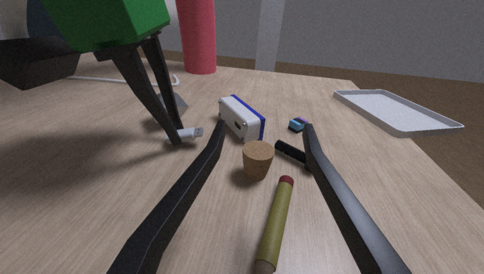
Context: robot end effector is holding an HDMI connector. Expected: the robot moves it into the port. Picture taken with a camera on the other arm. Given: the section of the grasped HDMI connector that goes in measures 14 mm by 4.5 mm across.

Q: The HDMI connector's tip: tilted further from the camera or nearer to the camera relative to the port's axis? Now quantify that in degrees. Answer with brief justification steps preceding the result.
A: If it were straight, the HDMI connector would be seen about 75° from end-on
It's seen about 104° from end-on
Its rear end leans 104 - 75 = 29° further from the camera, so its tip points nearer to the camera
=> 29 degrees nearer
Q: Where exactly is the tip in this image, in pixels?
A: [202, 132]
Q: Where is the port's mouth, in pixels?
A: [237, 125]
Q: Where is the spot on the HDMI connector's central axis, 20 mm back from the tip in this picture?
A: [185, 135]
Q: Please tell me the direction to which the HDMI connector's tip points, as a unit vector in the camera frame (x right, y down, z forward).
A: [0.99, -0.16, -0.04]
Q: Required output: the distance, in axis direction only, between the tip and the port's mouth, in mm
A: 44.7
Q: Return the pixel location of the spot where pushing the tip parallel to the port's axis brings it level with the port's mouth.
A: [237, 124]
